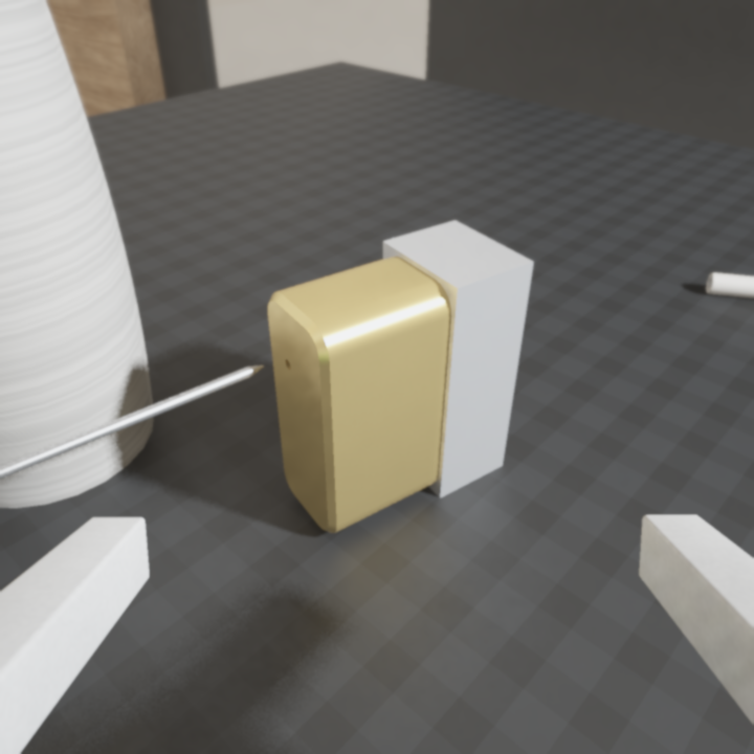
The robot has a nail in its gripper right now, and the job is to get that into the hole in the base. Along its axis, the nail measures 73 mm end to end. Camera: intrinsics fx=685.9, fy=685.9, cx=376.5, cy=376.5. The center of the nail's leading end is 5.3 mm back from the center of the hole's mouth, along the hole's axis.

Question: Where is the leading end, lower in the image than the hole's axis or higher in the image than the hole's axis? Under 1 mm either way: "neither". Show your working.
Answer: Leading end at (263, 366), hole at (288, 364)
Gap along the axis ≈ 5.3 mm
Pushed straight in, it lands at (284, 358)
Its miss has a component of 7.0 px toward the top of the picture
Scale that way ≈ 4.63 px/mm
Offset = 7.0 / 4.63 = 1.5 mm
So: Higher
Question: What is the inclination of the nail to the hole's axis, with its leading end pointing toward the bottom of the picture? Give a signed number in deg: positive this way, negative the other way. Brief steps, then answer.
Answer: Leading end at (263, 366)
50 mm back along its center line: (16, 465)
If it were straight, that would be at (12, 455)
The difference has a component of 11.5 px toward the bottom of the picture
At about 5.58 px/mm, that's 11.5 / 5.58 = 2.1 mm
Its rear end leans asin(2.1 / 50) = 2° that way, so its leading end points toward the top of the picture
So: -2
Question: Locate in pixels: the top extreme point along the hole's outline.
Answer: (286, 359)
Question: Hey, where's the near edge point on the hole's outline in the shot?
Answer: (290, 363)
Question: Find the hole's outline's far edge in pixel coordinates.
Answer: (286, 365)
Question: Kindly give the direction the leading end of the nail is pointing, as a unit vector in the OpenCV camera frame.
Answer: [0.80, -0.37, 0.47]
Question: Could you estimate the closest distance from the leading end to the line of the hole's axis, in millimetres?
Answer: 1.6
